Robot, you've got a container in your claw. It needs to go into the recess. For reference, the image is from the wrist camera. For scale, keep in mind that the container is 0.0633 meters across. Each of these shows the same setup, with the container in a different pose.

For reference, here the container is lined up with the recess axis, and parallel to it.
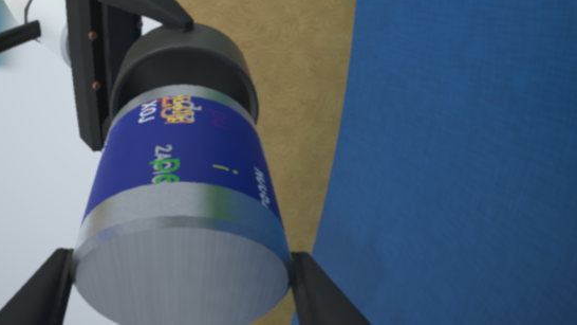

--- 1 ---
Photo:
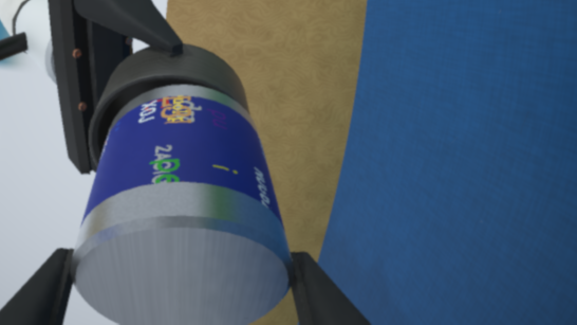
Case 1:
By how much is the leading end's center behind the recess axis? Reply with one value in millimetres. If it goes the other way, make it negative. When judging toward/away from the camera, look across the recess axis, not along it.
-2.4
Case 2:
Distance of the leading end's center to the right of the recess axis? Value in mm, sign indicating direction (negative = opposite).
5.3
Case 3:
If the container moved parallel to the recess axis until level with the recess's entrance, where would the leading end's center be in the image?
[183, 146]
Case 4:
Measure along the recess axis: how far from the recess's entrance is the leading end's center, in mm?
2.5 mm

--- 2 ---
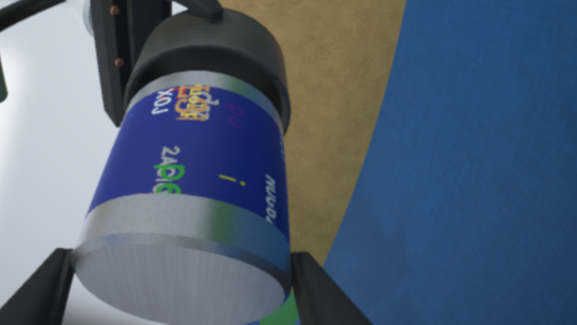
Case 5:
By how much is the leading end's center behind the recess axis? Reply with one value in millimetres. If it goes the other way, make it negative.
-0.3
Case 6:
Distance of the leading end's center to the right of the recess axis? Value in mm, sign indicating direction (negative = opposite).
-0.2
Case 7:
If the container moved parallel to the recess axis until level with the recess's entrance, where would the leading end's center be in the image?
[205, 116]
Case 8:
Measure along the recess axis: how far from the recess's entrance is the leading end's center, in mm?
10.3 mm

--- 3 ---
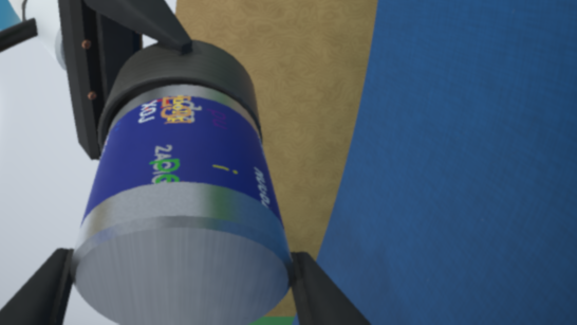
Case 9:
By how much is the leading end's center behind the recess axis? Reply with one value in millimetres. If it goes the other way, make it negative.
-3.0
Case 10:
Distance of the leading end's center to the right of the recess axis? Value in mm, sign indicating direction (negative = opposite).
2.0
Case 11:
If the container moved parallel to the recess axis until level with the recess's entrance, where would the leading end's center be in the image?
[184, 142]
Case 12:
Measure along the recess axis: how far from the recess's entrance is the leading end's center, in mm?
4.8 mm

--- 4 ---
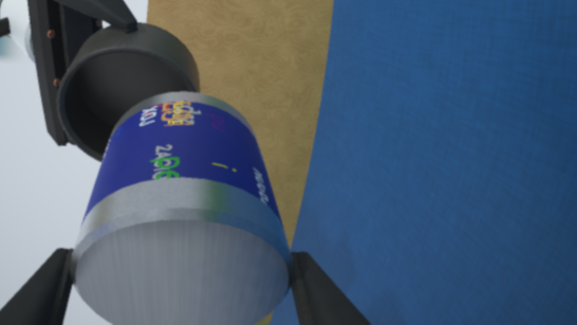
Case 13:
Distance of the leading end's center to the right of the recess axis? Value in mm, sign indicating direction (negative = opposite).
27.3
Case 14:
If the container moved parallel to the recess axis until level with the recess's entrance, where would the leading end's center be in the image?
[183, 119]
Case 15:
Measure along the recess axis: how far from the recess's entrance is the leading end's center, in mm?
29.1 mm

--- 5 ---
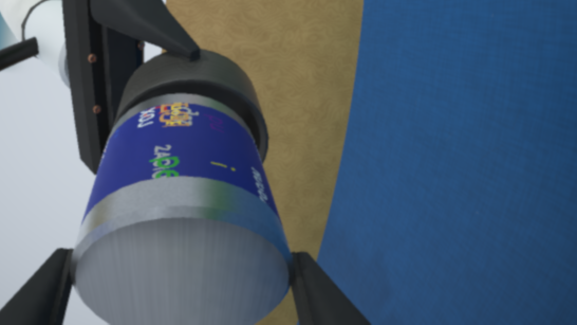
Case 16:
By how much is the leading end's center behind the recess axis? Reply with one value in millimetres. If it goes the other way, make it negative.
-2.9
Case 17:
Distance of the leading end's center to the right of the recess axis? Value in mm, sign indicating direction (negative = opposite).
-3.9
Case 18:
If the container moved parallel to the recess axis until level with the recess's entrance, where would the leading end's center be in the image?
[181, 143]
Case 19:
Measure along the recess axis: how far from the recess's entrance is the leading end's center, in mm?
11.5 mm

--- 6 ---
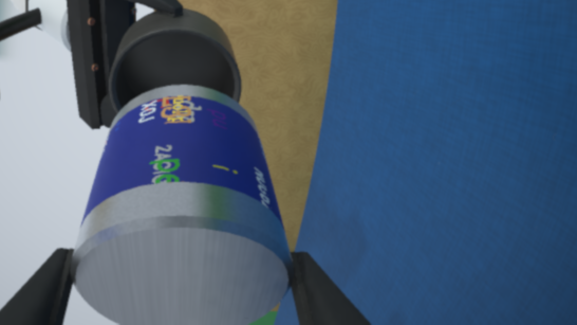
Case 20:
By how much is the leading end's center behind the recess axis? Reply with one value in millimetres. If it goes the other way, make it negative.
-2.7
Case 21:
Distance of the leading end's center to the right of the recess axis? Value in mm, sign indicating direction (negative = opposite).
3.8
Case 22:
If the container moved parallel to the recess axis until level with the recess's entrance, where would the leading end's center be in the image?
[182, 87]
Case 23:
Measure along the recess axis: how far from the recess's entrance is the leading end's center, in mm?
52.6 mm

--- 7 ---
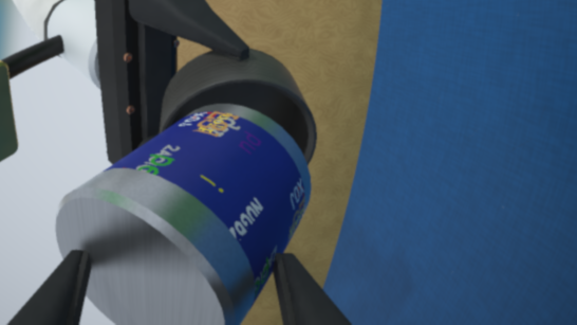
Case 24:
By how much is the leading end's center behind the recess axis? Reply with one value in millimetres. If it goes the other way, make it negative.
-0.6
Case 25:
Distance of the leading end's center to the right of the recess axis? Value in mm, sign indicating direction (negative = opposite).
-2.6
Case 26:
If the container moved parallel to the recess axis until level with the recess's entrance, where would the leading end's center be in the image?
[233, 150]
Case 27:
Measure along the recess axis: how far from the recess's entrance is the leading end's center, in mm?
16.4 mm
